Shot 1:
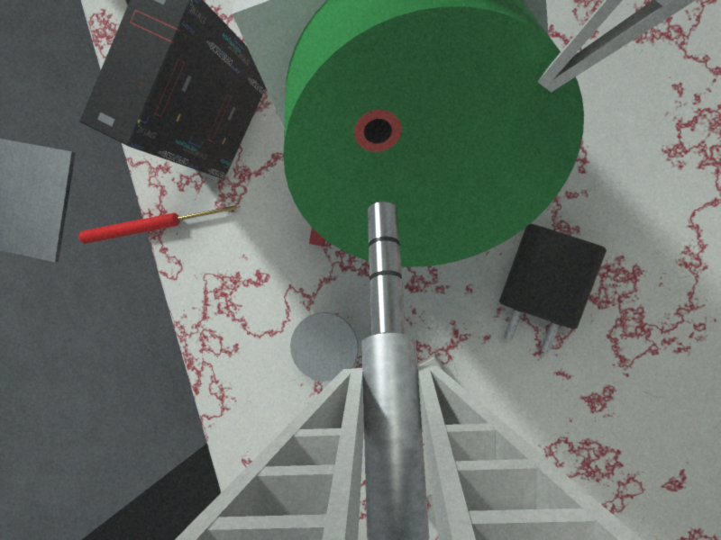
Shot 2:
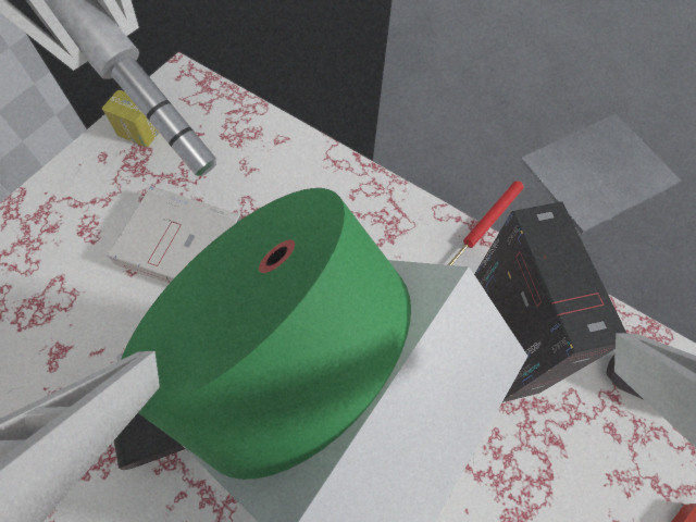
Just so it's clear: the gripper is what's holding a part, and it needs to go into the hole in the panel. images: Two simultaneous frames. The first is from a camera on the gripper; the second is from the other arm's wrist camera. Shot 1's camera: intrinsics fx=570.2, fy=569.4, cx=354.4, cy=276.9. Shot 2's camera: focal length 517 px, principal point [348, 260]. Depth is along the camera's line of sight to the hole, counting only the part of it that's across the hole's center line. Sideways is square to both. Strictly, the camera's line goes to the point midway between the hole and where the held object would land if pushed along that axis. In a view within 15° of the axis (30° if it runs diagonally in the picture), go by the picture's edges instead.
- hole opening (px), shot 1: [377, 131]
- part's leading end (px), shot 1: [382, 206]
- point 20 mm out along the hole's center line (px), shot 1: [387, 180]
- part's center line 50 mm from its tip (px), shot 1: [393, 452]
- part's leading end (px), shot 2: [208, 170]
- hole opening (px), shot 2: [276, 256]
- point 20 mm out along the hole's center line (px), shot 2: [223, 197]
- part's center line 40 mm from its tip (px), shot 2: [89, 26]
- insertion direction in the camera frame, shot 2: [0.56, 0.69, 0.47]
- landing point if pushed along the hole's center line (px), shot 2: [279, 249]
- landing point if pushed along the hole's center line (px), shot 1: [370, 138]

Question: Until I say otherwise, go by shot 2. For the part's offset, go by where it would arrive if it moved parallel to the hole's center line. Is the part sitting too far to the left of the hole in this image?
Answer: No

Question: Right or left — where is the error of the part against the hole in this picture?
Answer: Right

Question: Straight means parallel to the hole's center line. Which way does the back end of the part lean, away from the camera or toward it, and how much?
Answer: Away from the camera, 19 degrees.

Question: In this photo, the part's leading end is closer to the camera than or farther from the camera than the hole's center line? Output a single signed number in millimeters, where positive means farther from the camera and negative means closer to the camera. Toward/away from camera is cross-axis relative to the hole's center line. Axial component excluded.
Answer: +2.0

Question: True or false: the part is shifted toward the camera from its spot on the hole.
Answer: False

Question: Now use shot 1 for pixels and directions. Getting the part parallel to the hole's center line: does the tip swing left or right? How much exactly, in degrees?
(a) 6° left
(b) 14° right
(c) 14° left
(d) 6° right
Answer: a

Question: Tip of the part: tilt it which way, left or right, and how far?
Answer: 6° to the left

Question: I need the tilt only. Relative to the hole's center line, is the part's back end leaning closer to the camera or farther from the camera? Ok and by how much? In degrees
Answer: farther, 19°

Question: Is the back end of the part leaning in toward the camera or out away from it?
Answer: away
